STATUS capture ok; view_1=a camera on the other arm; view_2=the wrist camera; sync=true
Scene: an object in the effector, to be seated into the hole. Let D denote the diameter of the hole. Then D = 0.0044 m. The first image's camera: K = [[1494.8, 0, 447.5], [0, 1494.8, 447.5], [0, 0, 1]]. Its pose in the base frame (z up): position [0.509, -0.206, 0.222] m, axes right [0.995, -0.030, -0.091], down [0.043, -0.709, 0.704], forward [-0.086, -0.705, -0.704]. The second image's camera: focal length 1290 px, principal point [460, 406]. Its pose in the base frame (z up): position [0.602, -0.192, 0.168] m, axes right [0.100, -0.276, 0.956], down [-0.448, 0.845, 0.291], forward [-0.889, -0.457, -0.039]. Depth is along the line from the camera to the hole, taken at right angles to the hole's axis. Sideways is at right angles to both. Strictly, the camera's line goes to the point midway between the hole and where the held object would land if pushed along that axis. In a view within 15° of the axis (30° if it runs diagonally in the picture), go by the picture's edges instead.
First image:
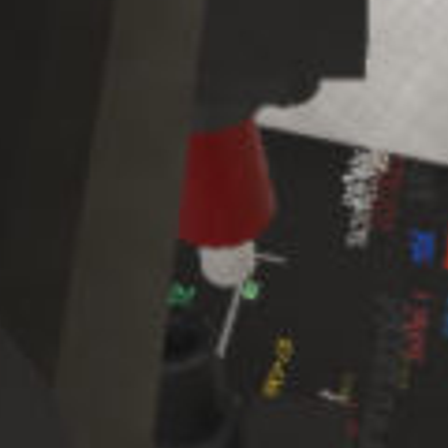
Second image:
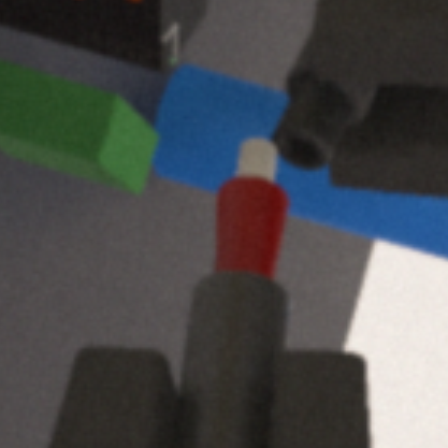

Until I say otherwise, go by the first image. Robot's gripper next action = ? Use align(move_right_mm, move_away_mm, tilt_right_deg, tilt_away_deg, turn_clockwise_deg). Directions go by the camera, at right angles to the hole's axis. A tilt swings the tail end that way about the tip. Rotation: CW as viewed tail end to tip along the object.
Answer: align(-5.3, -1.5, 1, 17, 0)
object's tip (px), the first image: [228, 265]
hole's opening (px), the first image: [169, 337]
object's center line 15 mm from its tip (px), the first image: [210, 137]
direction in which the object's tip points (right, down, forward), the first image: [-0.04, 0.49, 0.87]
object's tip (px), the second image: [258, 150]
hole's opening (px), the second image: [299, 151]
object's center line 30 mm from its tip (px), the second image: [234, 368]
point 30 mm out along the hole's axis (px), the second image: [202, 353]
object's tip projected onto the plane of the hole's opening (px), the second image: [275, 117]
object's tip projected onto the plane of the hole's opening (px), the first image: [234, 317]
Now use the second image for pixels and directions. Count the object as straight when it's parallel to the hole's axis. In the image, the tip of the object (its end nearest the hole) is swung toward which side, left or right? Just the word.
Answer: left
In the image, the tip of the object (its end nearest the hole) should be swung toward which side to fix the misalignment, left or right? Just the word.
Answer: right
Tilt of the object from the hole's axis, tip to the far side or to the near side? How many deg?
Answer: far side, 8 deg
